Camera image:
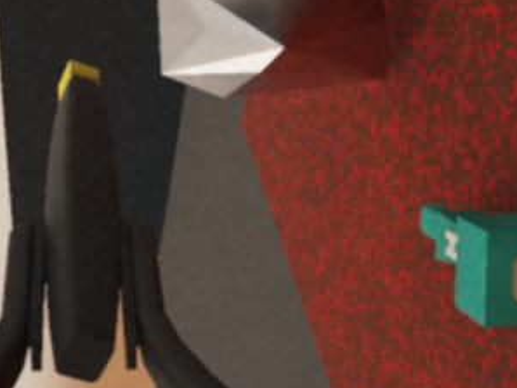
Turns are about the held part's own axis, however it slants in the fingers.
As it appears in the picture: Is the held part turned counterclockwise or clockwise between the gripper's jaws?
Clockwise

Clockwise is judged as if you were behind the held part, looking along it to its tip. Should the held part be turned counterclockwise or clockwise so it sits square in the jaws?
Counterclockwise
